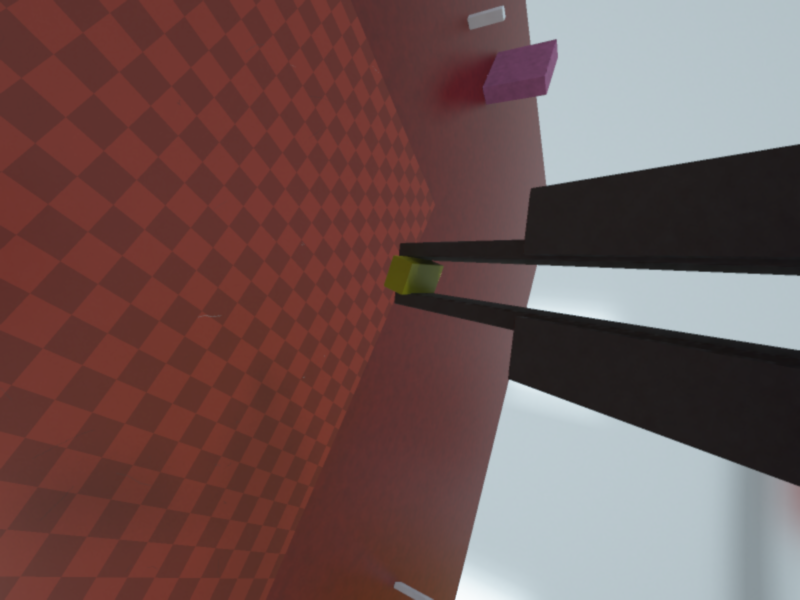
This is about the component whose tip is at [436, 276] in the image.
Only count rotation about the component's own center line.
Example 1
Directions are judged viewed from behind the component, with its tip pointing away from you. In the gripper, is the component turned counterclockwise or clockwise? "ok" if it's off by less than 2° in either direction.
Clockwise
